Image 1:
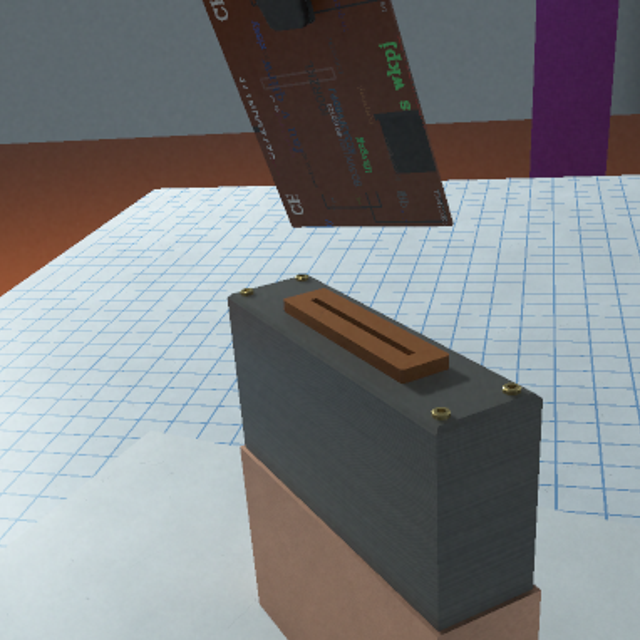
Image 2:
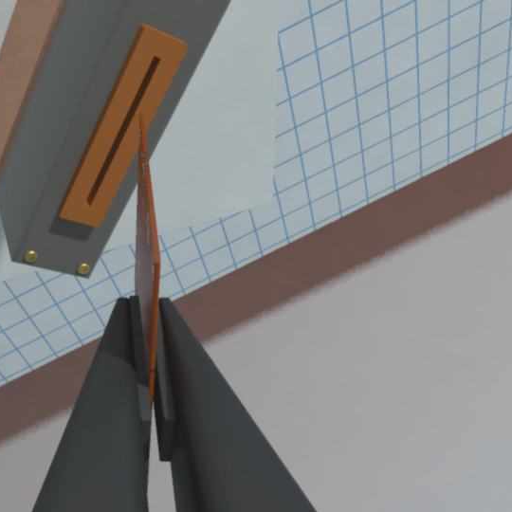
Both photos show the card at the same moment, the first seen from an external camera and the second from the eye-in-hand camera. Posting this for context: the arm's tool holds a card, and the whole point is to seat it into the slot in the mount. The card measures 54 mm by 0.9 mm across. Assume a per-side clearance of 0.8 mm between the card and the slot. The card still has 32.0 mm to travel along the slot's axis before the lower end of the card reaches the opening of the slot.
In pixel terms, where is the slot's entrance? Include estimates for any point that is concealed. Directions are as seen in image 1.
(358, 324)

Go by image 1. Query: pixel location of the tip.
(367, 226)

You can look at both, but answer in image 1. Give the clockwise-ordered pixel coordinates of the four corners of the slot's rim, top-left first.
(310, 299), (316, 298), (415, 353), (408, 355)

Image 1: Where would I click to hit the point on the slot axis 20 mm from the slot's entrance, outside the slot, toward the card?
(355, 260)

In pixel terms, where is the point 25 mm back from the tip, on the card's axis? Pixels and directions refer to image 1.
(339, 144)

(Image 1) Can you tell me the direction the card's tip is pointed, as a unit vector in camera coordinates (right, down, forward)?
[0.36, 0.75, 0.55]

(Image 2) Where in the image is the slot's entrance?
(119, 136)

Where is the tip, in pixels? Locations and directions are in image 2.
(138, 202)

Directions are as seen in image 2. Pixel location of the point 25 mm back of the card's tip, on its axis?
(140, 239)

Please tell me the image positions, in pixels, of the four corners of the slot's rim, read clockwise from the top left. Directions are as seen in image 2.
(154, 55), (161, 58), (89, 207), (83, 205)

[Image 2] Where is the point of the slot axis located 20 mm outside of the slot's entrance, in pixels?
(138, 162)

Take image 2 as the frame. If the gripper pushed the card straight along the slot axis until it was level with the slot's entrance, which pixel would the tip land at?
(109, 157)

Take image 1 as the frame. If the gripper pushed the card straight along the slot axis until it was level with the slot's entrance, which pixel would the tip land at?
(372, 332)

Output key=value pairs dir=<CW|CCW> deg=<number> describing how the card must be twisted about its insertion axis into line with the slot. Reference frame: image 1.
dir=CW deg=24

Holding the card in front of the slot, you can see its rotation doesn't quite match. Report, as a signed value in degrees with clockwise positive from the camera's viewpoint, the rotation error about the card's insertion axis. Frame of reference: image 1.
-24 degrees

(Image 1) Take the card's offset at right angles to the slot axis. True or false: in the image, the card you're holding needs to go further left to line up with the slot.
True

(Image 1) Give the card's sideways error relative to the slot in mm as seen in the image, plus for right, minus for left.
+4 mm

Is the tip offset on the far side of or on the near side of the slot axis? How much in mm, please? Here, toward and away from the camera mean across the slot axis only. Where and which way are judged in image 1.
7 mm to the near side

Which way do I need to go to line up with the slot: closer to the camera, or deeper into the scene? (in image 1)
Deeper into the scene.

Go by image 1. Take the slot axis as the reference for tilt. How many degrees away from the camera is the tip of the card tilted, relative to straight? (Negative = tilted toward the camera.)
10°

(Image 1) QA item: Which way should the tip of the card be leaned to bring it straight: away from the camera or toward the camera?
The tip should be leaned 10° toward the camera.

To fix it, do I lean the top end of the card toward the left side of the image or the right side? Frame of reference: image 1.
Right side

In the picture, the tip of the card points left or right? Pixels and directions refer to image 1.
right

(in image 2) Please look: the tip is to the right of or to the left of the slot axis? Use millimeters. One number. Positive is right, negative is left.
-3
